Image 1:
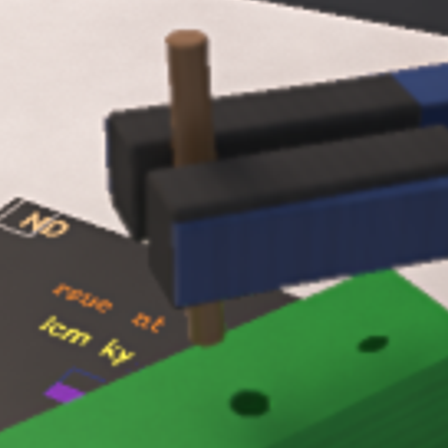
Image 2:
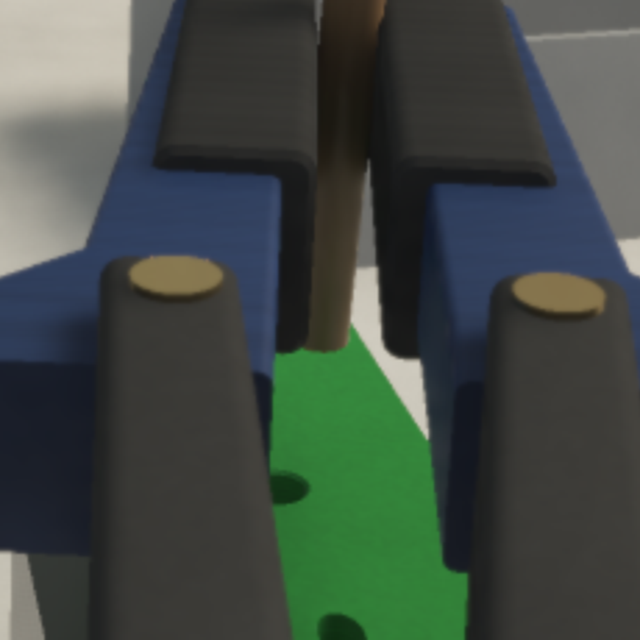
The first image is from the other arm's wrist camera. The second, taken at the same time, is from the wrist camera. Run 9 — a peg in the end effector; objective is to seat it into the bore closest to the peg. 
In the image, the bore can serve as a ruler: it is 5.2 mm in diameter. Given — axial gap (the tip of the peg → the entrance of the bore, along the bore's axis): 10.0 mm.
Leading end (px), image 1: [207, 337]
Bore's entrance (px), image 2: [272, 486]
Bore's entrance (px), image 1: [250, 402]
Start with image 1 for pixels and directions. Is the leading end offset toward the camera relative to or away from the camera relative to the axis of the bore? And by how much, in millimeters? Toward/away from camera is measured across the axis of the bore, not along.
Away, 1 mm
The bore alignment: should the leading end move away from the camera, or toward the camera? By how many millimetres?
Toward, 1 mm
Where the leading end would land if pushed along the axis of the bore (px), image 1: [209, 397]
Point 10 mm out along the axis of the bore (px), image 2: [278, 364]
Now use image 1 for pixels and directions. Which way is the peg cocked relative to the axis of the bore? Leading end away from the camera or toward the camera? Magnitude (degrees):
Toward, 2 deg
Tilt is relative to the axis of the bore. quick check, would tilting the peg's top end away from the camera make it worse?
yes
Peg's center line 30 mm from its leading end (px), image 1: [192, 120]
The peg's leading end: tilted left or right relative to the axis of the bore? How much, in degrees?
Right, 1 deg
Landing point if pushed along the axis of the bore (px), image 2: [311, 461]
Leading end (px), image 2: [318, 341]
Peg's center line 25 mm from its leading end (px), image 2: [350, 28]
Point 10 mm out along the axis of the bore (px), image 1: [249, 342]
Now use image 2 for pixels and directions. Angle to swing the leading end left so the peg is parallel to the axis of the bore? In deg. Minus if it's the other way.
-3
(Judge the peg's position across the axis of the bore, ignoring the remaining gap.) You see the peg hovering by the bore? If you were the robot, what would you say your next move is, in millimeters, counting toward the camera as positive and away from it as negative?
+5 mm
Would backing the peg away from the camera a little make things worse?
Yes
